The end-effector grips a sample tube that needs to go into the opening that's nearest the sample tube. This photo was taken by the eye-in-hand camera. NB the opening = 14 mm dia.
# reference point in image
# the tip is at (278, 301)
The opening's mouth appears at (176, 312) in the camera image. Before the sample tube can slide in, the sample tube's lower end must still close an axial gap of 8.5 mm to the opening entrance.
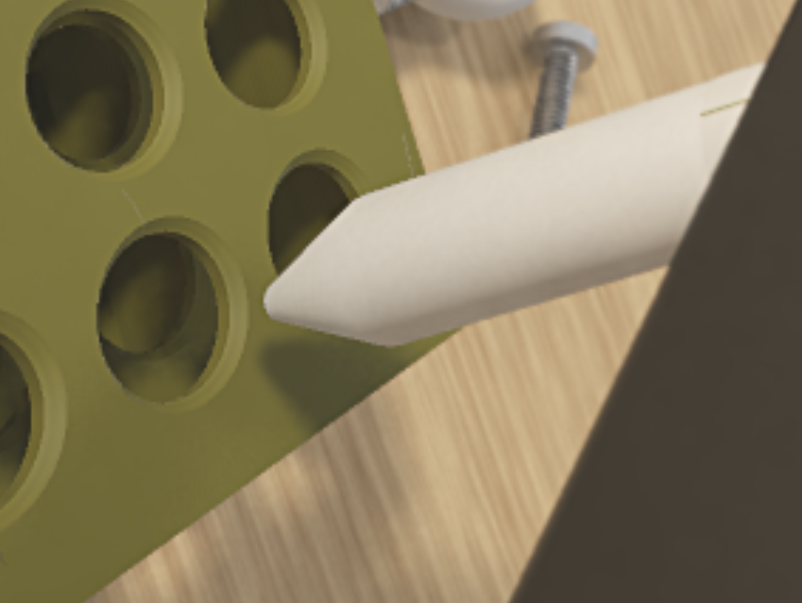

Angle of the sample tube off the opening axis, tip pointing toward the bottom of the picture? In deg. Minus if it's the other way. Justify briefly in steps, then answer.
Tip at (278, 301)
30 mm back along its center line: (577, 208)
If it were straight, that would be at (583, 226)
The difference has a component of 19.4 px toward the top of the picture
At about 12.99 px/mm, that's 19.4 / 12.99 = 1.5 mm
Its back end leans asin(1.5 / 30) = 3° that way, so its tip points toward the bottom of the picture
Answer: 3
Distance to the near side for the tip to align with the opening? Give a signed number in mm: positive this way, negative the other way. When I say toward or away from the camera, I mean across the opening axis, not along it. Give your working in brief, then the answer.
Tip at (278, 301), opening at (176, 312)
Gap along the axis ≈ 8.5 mm
Pushed straight in, it lands at (198, 321)
Its miss has a component of 20.8 px to the far side
Scale that way ≈ 9.4 px/mm
Offset = 20.8 / 9.4 = 2.2 mm
Answer: 2.2
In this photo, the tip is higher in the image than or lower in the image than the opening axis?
Lower
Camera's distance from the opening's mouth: 14.9 cm
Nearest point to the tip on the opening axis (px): (257, 292)
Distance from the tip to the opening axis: 2.5 mm
